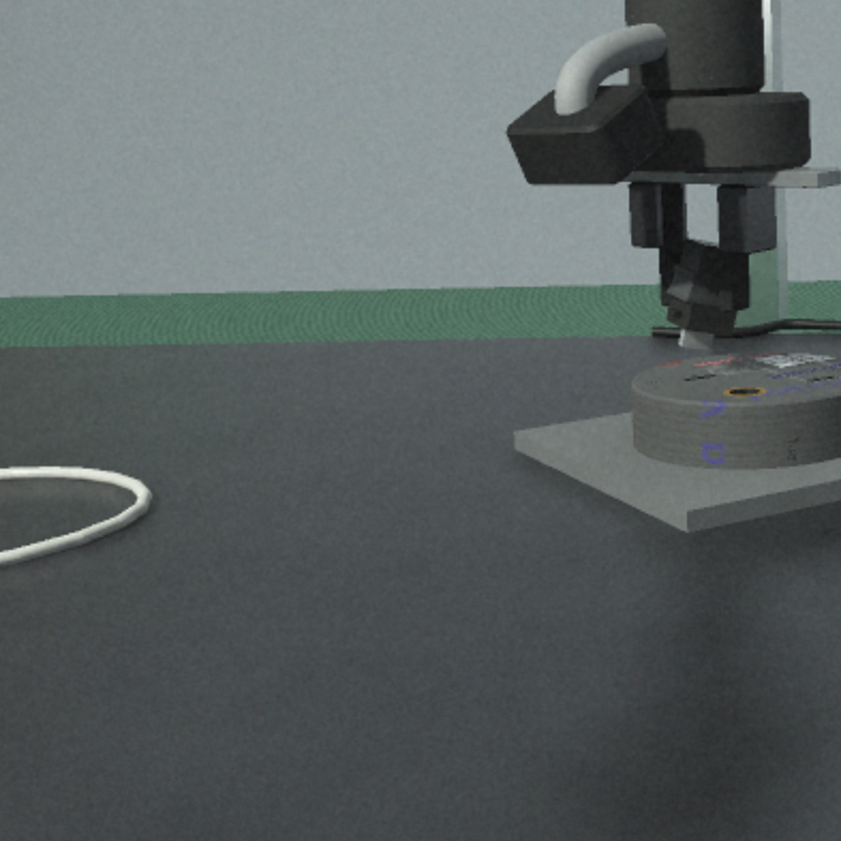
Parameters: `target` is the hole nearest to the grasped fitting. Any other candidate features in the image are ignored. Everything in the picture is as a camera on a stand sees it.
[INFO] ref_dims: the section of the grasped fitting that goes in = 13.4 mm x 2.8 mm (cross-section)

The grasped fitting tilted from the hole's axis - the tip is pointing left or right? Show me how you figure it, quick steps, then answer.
Tip at (694, 348)
30 mm back along its center line: (710, 274)
If it were straight, that would be at (691, 273)
The difference has a component of 19.2 px right
At about 2.54 px/mm, that's 19.2 / 2.54 = 7.6 mm
Its back end leans asin(7.6 / 30) = 15° that way, so its tip points left
Answer: Left
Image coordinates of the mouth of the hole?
(700, 377)
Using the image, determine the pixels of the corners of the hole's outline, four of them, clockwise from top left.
(683, 379), (713, 374), (717, 376), (687, 380)
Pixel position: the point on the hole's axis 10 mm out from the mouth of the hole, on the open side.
(699, 353)
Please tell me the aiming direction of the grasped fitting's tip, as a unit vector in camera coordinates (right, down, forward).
[-0.22, 0.96, 0.15]
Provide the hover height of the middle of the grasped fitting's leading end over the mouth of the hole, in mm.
12.3 mm
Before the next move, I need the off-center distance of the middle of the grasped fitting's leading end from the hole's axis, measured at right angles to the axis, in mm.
2.2 mm
